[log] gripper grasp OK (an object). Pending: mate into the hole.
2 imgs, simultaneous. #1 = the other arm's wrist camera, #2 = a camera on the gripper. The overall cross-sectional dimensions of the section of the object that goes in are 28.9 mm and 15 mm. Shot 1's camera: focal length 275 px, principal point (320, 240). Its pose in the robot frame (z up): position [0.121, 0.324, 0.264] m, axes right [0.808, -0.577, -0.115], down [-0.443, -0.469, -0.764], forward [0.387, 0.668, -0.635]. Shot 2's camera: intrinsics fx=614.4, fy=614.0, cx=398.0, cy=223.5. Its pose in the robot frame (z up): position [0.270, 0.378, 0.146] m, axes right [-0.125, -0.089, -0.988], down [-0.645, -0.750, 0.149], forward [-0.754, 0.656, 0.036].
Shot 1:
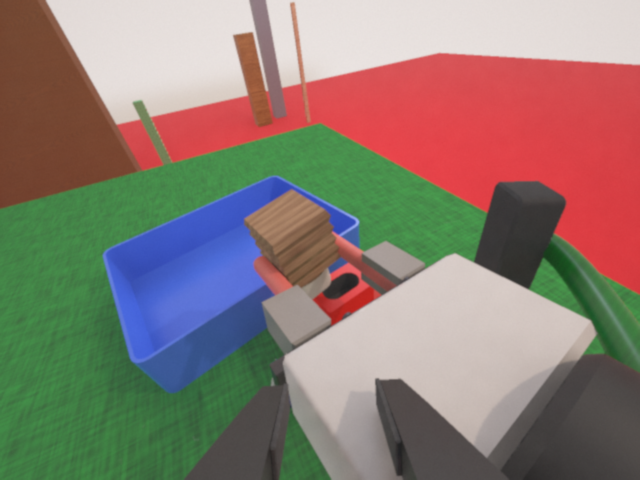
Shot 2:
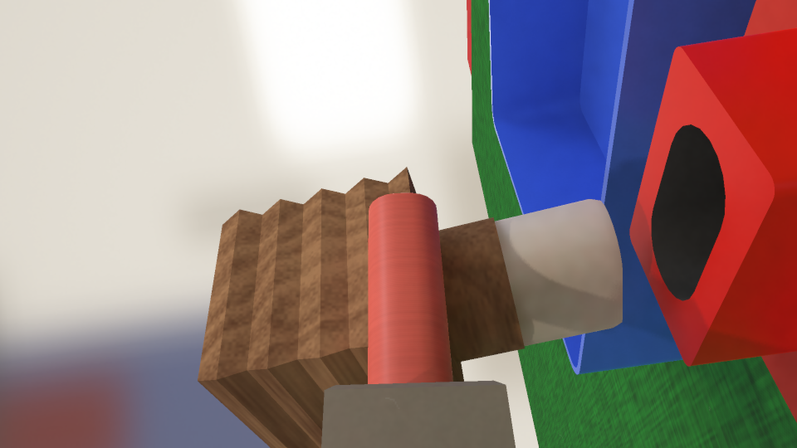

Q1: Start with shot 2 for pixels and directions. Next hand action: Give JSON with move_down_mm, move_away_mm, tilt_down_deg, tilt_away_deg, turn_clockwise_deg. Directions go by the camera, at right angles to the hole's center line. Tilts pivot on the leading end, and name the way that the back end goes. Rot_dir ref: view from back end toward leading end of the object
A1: {"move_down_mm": -5.6, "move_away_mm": -19.2, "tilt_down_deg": -4, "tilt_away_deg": -7, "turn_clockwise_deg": 2}

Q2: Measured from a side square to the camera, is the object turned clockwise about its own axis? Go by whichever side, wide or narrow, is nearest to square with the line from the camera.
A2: no
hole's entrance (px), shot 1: (340, 285)
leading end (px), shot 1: (313, 287)
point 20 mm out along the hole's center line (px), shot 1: (339, 266)
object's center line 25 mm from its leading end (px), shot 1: (304, 265)
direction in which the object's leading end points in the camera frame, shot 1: [0.23, 0.70, 0.68]
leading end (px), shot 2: (609, 264)
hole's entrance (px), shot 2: (682, 217)
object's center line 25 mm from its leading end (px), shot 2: (472, 294)
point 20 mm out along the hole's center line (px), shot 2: (547, 238)
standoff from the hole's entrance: 6 mm
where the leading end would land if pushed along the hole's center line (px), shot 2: (644, 258)
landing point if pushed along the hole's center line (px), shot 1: (314, 293)

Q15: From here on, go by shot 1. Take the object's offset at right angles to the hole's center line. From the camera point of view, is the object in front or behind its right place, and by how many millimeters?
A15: In front, 4 mm

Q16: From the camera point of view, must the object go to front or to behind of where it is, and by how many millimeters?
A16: To behind, 4 mm

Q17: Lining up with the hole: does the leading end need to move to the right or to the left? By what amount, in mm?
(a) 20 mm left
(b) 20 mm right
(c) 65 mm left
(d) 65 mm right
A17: b

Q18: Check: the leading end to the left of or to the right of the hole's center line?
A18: left
